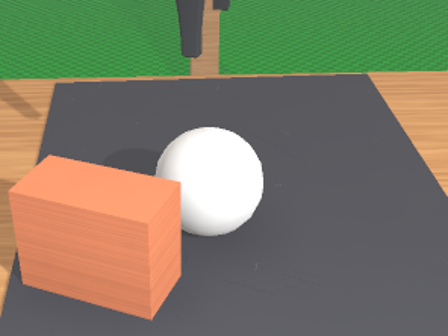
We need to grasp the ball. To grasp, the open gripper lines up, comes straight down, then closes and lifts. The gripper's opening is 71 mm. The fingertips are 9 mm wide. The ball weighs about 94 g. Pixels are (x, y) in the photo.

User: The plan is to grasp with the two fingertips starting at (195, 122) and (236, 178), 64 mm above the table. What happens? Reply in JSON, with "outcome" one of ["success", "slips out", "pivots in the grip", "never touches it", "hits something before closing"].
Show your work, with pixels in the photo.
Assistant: Way in: clear.
The fingers overlap it by 3 mm from their tips.
They meet a corner or a slope.
That's too steep for friction to hold.
Answer: {"outcome": "slips out"}
